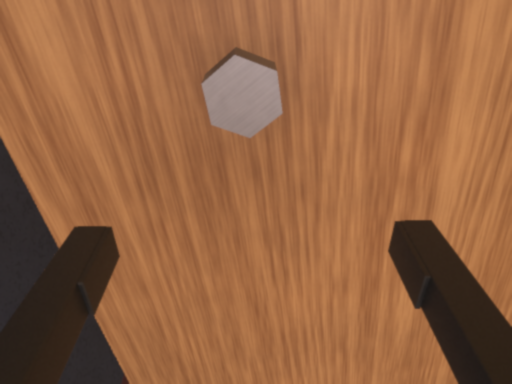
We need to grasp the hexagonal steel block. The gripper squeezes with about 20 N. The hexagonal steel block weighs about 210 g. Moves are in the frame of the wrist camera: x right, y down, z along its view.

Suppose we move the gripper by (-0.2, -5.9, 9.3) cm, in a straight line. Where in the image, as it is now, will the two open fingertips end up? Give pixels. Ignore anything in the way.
(178, 106) and (324, 104)

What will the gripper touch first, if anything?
Nothing
